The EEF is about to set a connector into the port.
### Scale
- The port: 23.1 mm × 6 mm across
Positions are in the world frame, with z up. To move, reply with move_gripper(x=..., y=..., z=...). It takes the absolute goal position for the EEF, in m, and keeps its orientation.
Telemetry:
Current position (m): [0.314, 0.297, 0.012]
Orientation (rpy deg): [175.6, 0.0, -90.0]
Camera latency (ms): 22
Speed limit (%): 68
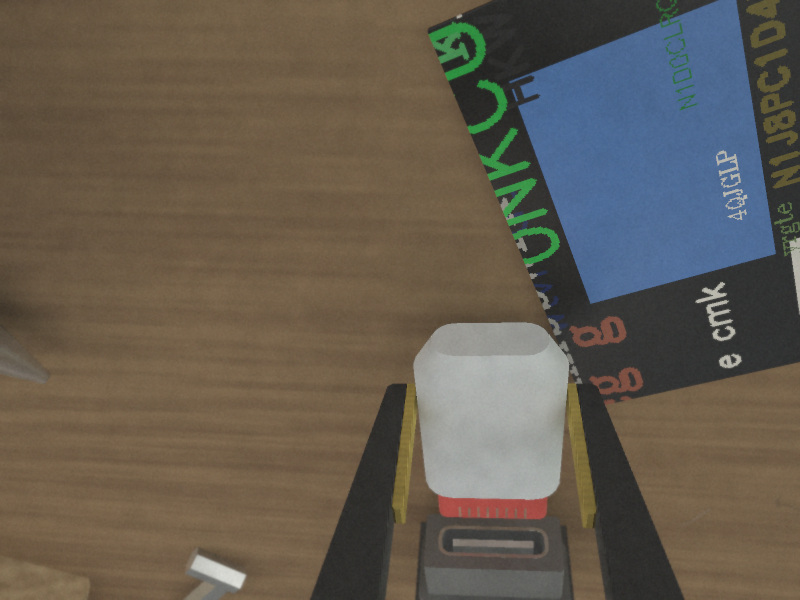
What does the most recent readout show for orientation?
[175.6, 0.0, -90.0]
